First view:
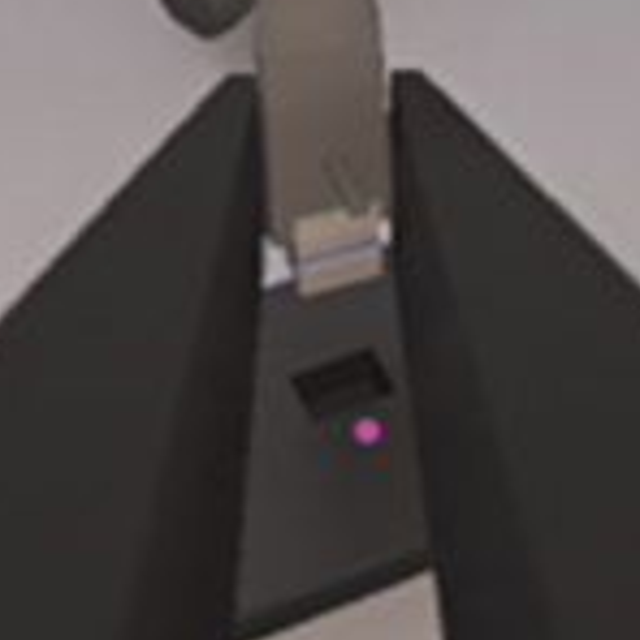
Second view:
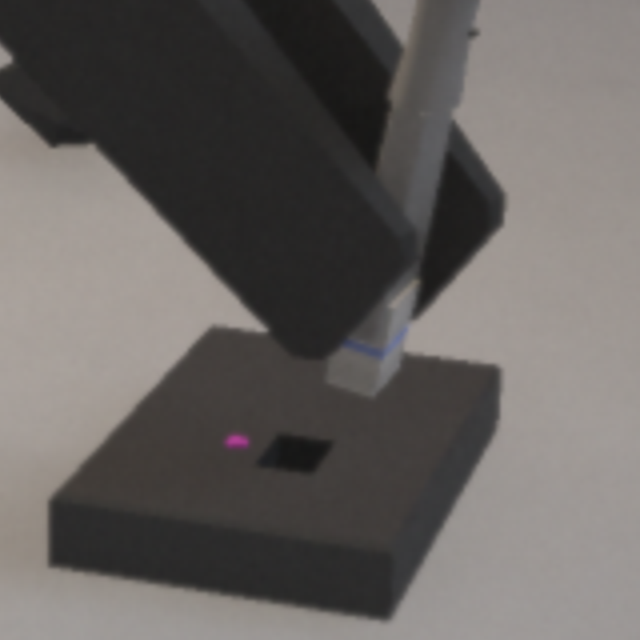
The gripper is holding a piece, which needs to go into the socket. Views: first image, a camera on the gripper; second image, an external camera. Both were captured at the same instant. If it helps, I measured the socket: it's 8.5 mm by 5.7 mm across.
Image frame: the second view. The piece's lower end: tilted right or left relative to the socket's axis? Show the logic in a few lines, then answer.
Lower end at [362, 376]
30 mm back along its center line: [432, 67]
If it were straight, that would be at [382, 53]
The difference has a component of 50.6 px right
At about 11.57 px/mm, that's 50.6 / 11.57 = 4.4 mm
Its rear end leans asin(4.4 / 30) = 8° that way, so its lower end points left
Final answer: Left
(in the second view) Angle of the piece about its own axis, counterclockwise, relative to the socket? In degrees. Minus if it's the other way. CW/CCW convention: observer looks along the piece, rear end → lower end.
-4
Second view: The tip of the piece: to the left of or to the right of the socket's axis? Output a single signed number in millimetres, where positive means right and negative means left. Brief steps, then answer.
Lower end at [362, 376], socket at [295, 453]
Gap along the axis ≈ 9.4 mm
Pushed straight in, it lands at [356, 471]
Its miss has a component of 61.8 px right
Scale that way ≈ 10.87 px/mm
Offset = 61.8 / 10.87 = 5.7 mm
Final answer: +5.7
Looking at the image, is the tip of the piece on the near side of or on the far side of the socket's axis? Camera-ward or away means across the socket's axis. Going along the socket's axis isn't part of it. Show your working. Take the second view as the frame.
The second view: lower end at [362, 376], socket at [295, 453]
The first view: lower end at [332, 268], socket at [342, 384]
Let g be the gap along the axis, d the offset away from the second view's camera, and s the offset to the right in the second view
s ≈ 5.7 mm
In the second view it looks 7.3 mm out along the axis: 0.92 g + 0.39 d = 7.3
In the first view it looks -0.5 mm across the axis (right is positive): -0.81 d - 0.59 s = -0.5
Solving: g = 9.4 mm, d = -3.5 mm
Final answer: Near side
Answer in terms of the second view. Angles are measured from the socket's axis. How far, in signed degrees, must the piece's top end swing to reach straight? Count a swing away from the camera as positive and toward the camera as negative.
+4°
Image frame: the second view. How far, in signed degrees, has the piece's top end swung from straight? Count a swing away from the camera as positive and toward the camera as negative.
-4°
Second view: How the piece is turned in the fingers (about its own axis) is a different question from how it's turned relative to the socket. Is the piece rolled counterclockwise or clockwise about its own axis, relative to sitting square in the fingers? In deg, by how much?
18 degrees counterclockwise
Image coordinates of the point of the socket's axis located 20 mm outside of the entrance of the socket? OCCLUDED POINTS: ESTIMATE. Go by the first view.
[338, 260]
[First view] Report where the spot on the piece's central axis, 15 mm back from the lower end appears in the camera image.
[324, 143]
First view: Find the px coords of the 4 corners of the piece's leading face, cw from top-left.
[285, 262], [363, 240], [380, 274], [301, 296]
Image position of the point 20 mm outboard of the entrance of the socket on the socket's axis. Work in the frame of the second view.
[306, 249]
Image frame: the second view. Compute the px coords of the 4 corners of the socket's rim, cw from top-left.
[278, 432], [336, 441], [312, 475], [253, 465]
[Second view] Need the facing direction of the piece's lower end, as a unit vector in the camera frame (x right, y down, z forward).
[-0.21, 0.90, 0.39]
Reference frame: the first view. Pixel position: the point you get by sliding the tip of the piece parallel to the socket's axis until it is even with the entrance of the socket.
[334, 324]
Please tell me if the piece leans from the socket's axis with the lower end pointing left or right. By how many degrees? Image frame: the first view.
1 degree right
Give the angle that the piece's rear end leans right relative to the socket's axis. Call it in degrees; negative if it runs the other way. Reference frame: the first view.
-1
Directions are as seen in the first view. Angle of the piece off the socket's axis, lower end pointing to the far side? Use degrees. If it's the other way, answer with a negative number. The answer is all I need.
-9
